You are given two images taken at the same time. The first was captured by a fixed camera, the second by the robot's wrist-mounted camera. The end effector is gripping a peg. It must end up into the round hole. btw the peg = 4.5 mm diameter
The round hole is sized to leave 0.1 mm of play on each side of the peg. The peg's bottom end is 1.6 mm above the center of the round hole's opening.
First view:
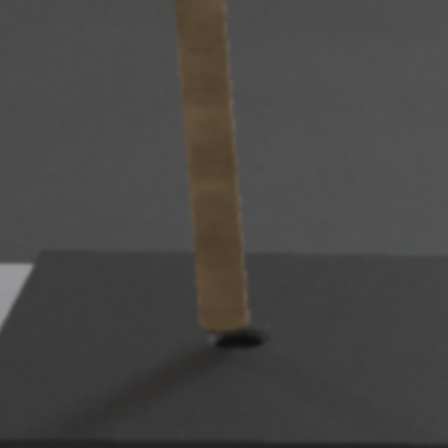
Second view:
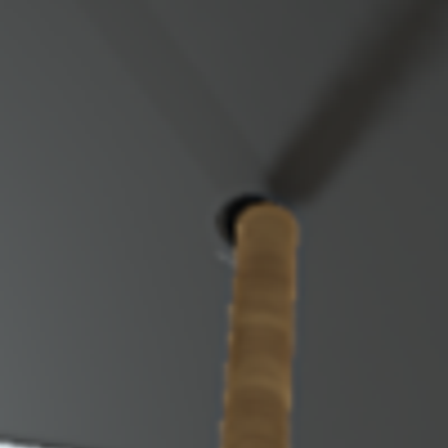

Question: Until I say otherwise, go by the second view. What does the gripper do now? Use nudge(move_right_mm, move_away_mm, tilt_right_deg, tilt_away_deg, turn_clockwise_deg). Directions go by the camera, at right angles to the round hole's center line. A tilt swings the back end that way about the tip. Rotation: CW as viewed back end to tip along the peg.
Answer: nudge(-1.1, 1.2, -3, 2, 0)

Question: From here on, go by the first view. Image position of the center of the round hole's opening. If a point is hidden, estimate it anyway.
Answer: (238, 338)

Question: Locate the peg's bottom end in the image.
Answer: (224, 327)

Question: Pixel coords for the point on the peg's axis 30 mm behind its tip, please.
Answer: (200, 21)

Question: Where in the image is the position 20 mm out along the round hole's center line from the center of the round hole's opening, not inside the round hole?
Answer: (236, 137)

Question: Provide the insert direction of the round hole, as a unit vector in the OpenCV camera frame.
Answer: [-0.04, 0.96, 0.29]

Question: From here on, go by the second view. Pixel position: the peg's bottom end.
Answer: (267, 225)

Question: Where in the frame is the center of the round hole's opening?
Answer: (253, 224)

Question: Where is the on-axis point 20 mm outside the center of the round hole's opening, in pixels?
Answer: (225, 390)

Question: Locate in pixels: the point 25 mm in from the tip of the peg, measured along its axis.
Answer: (255, 435)

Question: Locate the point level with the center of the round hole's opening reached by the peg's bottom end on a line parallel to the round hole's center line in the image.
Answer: (269, 213)

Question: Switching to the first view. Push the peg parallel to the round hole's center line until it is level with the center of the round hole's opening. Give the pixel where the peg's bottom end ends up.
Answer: (225, 342)

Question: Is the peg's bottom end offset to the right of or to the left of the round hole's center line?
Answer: Left
